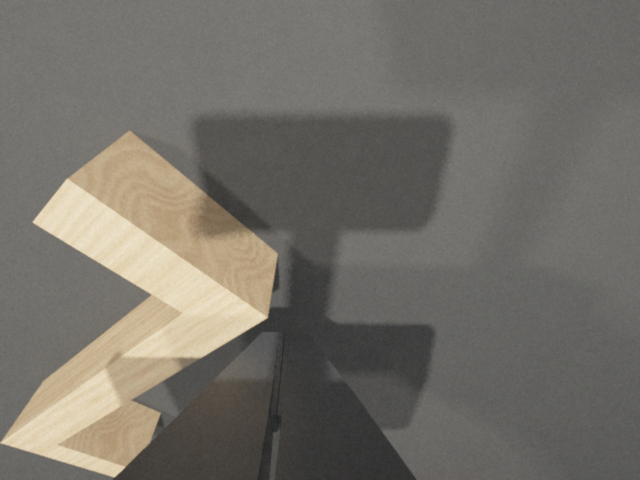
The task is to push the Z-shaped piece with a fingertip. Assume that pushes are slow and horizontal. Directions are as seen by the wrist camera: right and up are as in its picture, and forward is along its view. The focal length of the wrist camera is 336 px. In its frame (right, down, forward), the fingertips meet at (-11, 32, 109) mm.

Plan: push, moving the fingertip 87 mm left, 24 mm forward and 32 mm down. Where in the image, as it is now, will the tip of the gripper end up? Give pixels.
(73, 400)

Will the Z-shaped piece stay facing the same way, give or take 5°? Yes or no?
Yes
